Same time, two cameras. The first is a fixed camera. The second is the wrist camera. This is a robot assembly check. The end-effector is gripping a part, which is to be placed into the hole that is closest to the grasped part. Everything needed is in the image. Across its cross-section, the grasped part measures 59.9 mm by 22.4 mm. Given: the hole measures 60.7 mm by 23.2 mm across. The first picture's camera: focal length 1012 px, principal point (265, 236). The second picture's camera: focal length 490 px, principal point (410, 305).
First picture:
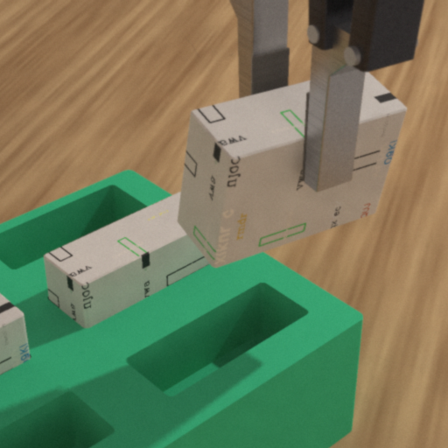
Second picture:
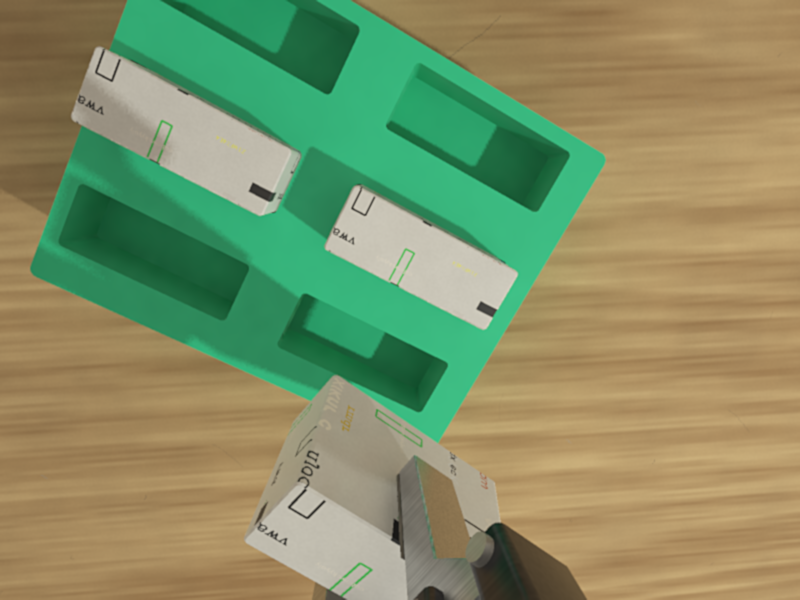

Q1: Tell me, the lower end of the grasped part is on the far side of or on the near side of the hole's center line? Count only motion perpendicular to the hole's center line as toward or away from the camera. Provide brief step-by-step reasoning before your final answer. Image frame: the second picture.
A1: The second picture: leading end at (396, 453), hole at (364, 355)
The first picture: leading end at (279, 217), hole at (220, 335)
Let g be the gap along the axis, d the offset away from the second picture's camera, and s the offset to the right in the second picture
s ≈ 11.3 mm
In the second picture it looks 27.9 mm out along the axis: 0.35 g + 0.93 d - 0.08 s = 27.9
In the first picture it looks 35.8 mm out along the axis: 0.76 g - 0.25 d + 0.6 s = 35.8
Solving: g = 43.0 mm, d = 14.8 mm
Answer: Far side

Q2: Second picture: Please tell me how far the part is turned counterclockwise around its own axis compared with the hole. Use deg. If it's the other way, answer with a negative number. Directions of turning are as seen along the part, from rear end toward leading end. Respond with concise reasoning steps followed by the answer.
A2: Across its leading end, its midline runs from (314, 399) to (470, 502)
Matched to the hole, that would run from (305, 412) to (481, 491)
So it's rolled about 10° clockwise
Answer: -10

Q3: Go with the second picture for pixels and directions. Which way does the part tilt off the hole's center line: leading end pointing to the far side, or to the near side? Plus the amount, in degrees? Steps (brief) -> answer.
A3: Leading end at (396, 453)
30 mm back along its center line: (386, 537)
If it were straight, that would be at (399, 521)
The difference has a component of 18.4 px to the far side
At about 3.57 px/mm, that's 18.4 / 3.57 = 5.2 mm
Its rear end leans asin(5.2 / 30) = 10° that way, so its leading end points to the near side
Answer: 10° to the near side

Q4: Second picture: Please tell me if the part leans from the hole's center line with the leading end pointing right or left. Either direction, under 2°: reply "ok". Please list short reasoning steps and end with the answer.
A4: Leading end at (396, 453)
30 mm back along its center line: (386, 537)
If it were straight, that would be at (399, 521)
The difference has a component of 11.8 px left
At about 4.17 px/mm, that's 11.8 / 4.17 = 2.8 mm
Its rear end leans asin(2.8 / 30) = 5° that way, so its leading end points right
Answer: Right
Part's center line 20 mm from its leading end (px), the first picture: (289, 166)
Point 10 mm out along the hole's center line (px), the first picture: (220, 311)
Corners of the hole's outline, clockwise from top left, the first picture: (123, 359), (262, 281), (310, 312), (170, 398)
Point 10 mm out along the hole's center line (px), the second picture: (363, 364)
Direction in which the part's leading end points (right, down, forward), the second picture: [0.05, -0.41, 0.91]
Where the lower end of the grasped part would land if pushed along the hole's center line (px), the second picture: (393, 392)
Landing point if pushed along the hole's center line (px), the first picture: (275, 325)
